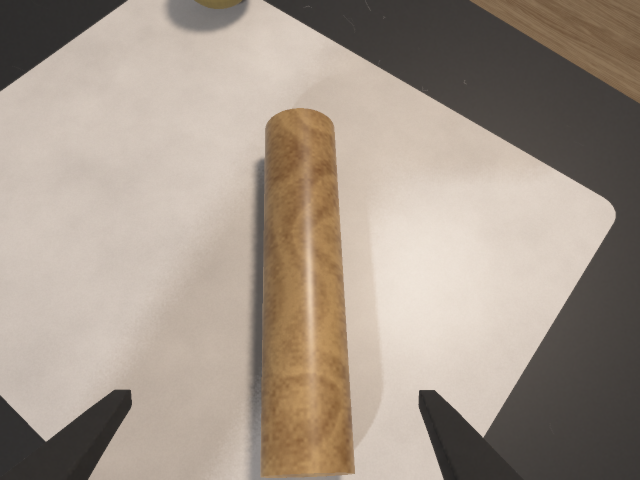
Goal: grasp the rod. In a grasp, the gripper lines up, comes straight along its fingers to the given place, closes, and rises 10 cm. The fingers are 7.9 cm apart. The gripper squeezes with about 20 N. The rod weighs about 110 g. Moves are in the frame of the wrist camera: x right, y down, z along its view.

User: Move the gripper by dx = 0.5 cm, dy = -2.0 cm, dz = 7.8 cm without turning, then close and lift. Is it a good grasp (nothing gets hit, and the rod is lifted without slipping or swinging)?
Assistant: No

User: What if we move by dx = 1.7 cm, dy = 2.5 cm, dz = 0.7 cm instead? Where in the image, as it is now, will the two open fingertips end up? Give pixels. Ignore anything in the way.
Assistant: (198, 478) and (472, 478)
